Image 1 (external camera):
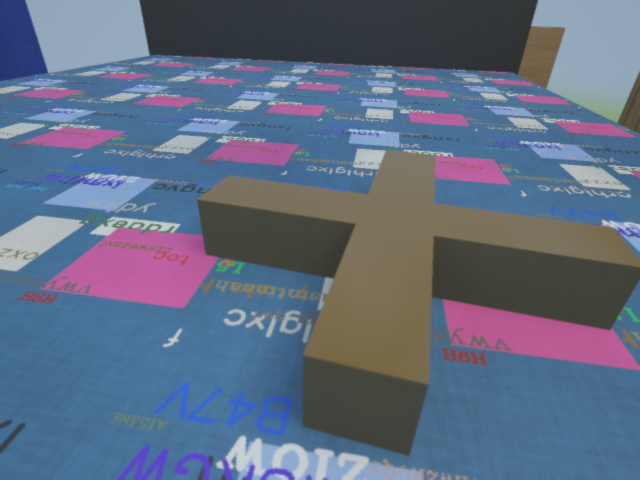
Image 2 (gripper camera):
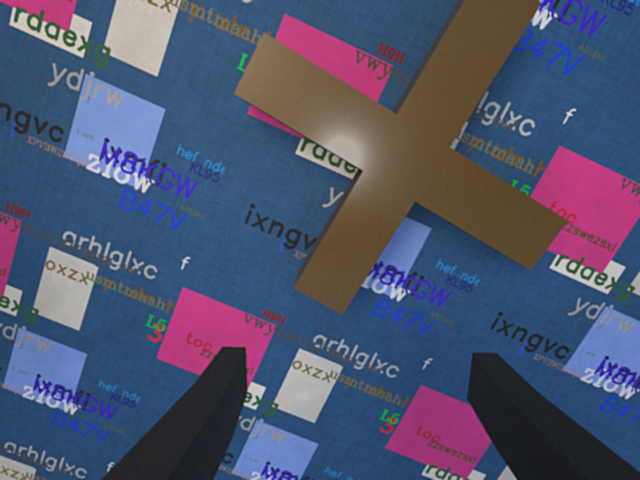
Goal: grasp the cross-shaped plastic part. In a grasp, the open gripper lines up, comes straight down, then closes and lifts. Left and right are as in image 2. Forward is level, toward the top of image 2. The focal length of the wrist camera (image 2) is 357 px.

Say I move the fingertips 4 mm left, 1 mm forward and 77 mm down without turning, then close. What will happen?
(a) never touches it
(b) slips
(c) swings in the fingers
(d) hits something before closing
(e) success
a

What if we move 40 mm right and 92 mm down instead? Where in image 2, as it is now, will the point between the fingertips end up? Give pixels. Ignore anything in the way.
(417, 275)

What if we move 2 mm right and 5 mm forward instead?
(365, 359)
